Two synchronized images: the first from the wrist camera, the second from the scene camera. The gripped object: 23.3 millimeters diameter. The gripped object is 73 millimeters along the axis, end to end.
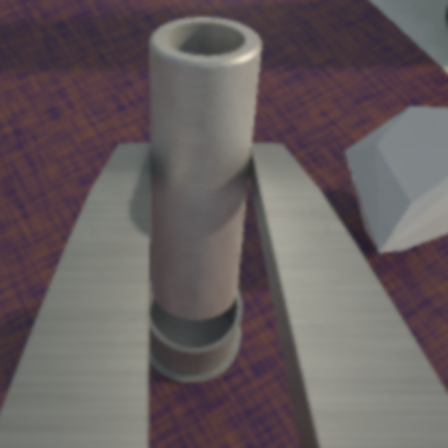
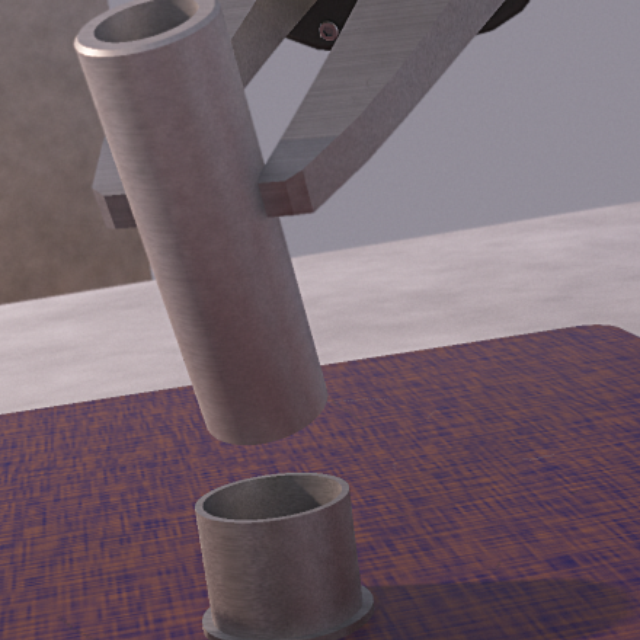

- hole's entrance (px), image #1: x=192, y=303
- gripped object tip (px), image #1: x=193, y=286
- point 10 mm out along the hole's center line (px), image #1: x=194, y=290
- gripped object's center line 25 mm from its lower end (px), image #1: x=197, y=216
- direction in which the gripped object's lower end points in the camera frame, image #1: [0.01, 0.82, 0.58]
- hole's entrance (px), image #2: x=272, y=496
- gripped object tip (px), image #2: x=266, y=406
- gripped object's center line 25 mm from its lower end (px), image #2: x=230, y=290
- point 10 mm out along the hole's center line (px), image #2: x=265, y=445
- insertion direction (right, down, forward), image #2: [0.11, 0.94, 0.32]
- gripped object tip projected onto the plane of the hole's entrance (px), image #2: x=278, y=493
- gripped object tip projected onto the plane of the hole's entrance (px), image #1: x=191, y=309
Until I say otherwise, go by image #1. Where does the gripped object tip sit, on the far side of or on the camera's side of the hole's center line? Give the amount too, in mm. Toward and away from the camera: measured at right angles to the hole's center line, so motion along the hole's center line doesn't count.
1.8 mm to the camera's side
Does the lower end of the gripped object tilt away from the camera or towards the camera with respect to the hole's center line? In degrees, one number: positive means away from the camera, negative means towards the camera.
-20.6
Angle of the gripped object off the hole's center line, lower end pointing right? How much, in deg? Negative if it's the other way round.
+3.0
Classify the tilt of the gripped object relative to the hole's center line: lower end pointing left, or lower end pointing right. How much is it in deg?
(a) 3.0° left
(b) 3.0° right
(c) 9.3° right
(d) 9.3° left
b
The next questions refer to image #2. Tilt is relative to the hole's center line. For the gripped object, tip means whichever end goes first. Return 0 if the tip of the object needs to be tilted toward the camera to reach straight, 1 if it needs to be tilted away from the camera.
0
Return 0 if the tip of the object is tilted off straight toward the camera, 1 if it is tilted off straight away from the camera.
1
